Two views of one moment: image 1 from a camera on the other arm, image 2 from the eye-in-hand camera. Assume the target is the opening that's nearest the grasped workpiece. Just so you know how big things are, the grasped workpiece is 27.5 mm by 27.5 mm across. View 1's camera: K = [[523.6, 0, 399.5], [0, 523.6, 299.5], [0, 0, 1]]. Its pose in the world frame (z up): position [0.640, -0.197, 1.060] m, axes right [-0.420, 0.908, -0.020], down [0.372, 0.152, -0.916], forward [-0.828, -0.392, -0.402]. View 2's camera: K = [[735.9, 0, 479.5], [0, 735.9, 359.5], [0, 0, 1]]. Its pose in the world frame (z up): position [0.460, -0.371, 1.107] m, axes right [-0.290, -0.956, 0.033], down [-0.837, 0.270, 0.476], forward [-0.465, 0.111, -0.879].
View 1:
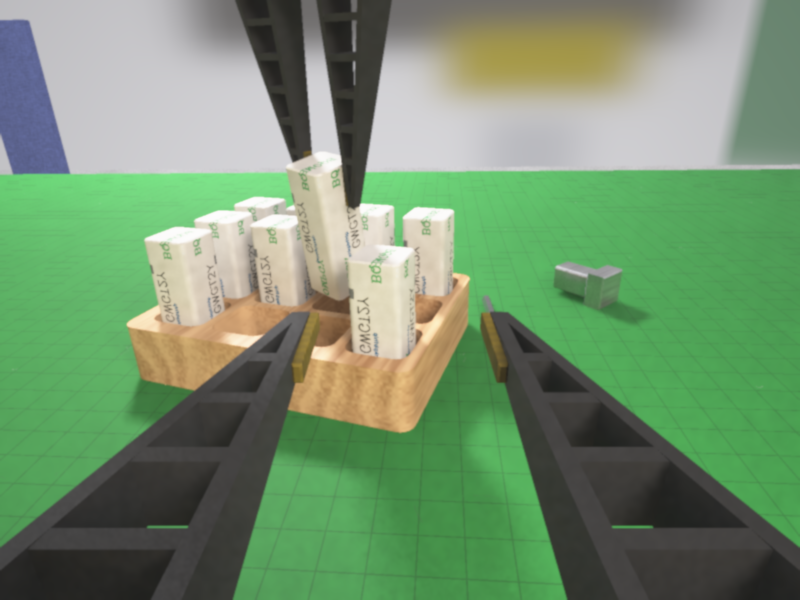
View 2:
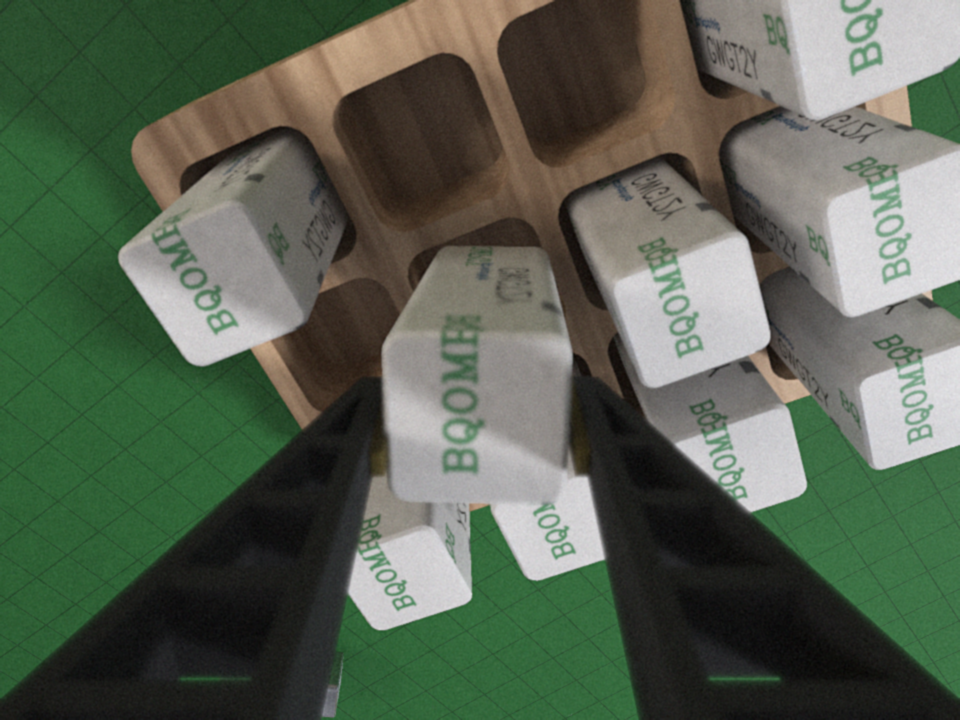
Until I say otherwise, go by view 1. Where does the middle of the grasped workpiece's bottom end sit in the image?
(340, 284)
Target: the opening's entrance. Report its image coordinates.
(346, 300)
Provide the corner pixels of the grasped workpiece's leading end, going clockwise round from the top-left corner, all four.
(311, 287), (341, 269), (370, 281), (340, 301)
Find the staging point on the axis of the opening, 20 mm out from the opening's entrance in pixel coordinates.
(344, 270)
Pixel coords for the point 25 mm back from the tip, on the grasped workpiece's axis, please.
(334, 249)
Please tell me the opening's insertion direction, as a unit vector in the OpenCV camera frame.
[0.02, 0.92, 0.40]
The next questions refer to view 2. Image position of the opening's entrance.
(488, 294)
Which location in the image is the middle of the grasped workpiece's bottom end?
(492, 301)
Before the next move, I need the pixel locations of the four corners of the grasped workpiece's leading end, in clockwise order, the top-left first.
(439, 248), (546, 249), (542, 352), (440, 350)
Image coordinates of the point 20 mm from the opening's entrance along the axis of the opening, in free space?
(491, 327)
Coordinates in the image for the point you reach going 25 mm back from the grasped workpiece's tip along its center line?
(488, 328)
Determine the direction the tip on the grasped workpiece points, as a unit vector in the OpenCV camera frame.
[0.05, -0.31, 0.95]
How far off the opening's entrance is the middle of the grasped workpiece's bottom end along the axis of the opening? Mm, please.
12 mm
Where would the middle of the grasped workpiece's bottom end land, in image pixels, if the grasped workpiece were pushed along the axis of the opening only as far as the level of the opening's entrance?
(490, 283)
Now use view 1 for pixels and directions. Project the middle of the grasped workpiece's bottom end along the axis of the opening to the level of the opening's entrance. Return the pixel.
(342, 302)
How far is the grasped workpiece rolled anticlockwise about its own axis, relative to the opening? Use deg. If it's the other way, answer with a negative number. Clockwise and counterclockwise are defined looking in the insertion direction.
-22
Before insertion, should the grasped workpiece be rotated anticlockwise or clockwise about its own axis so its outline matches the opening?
Anticlockwise
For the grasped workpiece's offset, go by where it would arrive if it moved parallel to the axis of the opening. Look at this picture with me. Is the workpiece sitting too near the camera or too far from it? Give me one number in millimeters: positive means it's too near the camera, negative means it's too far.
+2 mm
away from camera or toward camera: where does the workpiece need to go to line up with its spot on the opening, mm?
away from camera, 2 mm
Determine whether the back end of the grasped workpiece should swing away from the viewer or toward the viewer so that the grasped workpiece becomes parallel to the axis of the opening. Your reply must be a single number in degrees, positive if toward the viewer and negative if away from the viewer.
-10
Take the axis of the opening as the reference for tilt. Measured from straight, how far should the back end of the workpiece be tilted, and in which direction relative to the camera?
10°, away from the camera
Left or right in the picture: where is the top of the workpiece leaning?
Left
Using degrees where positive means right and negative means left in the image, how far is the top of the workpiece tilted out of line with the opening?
-5°
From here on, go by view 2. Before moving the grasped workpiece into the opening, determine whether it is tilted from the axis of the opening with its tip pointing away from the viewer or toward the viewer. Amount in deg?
11 deg away
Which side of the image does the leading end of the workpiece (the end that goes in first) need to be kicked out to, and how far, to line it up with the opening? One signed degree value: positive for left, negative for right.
3°
